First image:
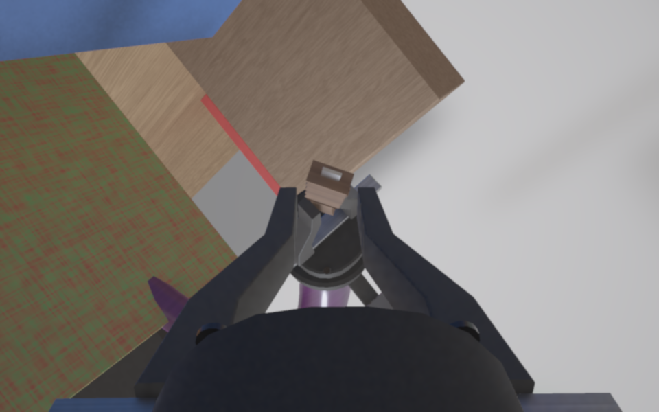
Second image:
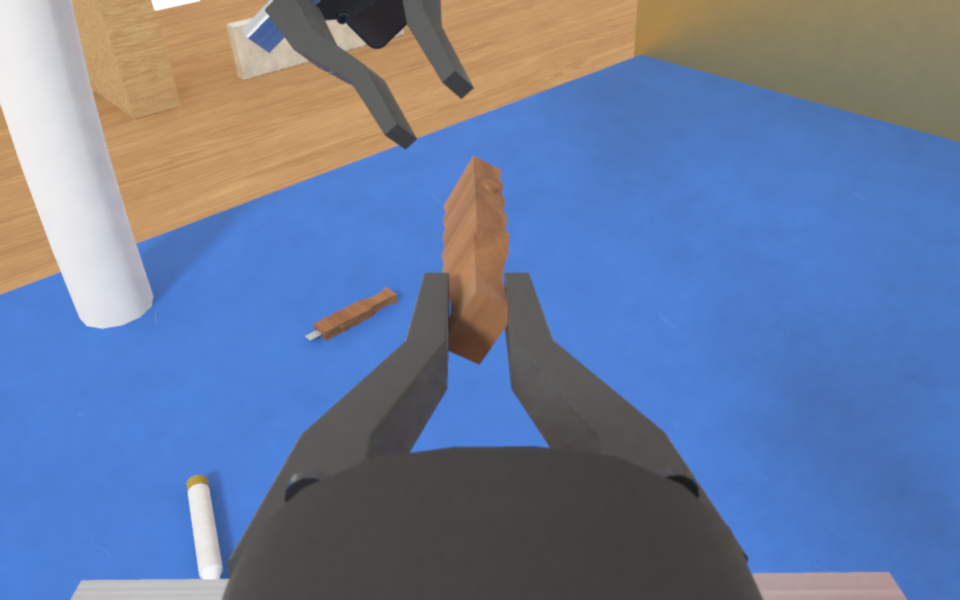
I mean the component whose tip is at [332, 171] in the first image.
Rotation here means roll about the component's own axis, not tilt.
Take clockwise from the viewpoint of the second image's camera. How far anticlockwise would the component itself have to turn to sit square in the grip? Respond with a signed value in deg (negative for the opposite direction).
29
